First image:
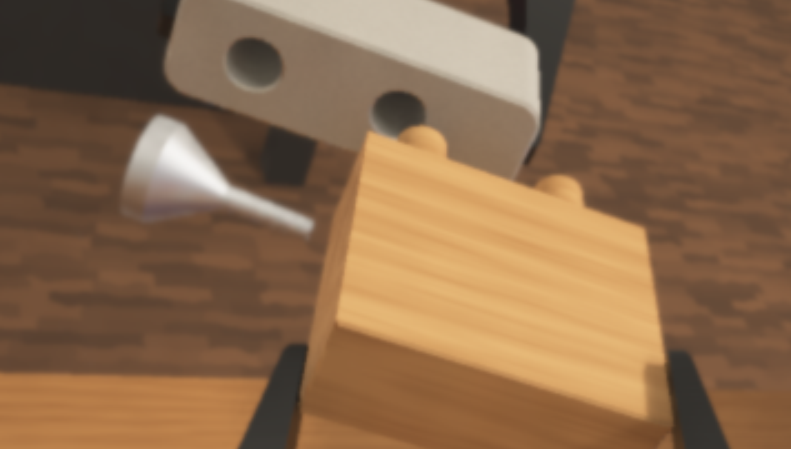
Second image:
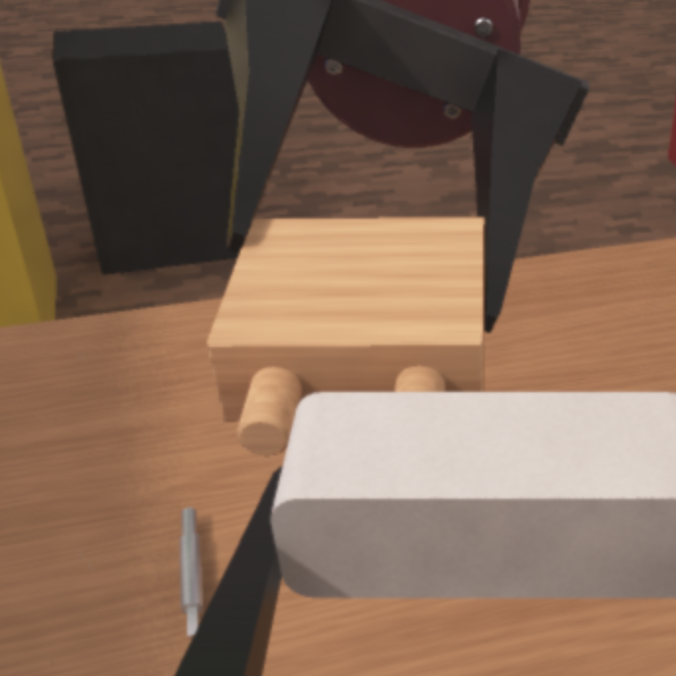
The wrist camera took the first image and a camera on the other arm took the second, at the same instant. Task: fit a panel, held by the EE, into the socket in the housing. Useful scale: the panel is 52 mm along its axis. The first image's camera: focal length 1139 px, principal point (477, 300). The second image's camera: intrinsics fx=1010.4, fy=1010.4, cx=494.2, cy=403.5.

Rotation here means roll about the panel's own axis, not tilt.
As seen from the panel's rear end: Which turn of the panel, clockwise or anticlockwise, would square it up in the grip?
Anticlockwise
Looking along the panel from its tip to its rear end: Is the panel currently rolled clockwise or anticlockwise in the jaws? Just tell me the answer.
Anticlockwise
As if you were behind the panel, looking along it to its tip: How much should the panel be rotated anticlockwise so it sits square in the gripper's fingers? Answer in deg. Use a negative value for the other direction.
+22
